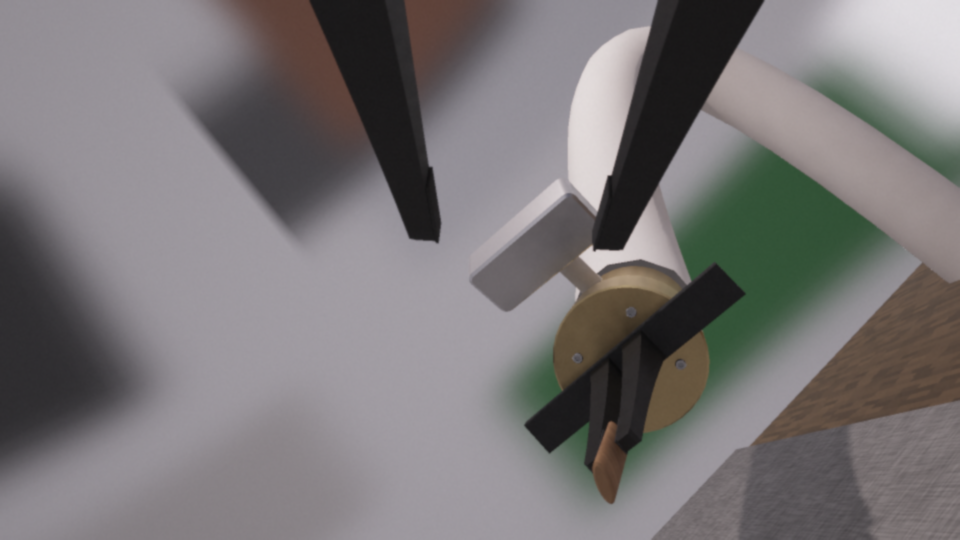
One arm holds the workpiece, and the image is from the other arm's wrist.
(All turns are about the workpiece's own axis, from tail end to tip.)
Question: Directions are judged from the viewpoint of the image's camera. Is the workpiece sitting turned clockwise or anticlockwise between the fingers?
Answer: clockwise
